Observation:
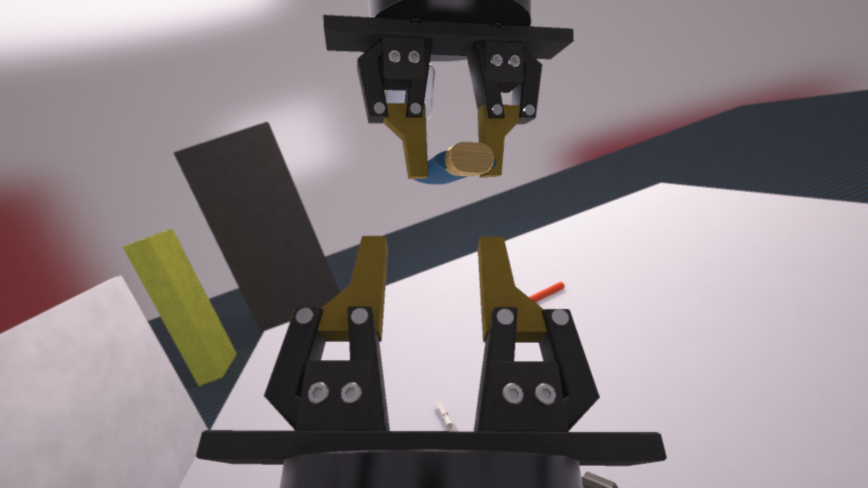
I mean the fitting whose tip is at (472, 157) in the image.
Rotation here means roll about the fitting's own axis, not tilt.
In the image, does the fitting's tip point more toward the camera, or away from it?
Toward

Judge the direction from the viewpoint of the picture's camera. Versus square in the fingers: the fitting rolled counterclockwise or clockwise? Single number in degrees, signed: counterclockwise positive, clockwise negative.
-4.5
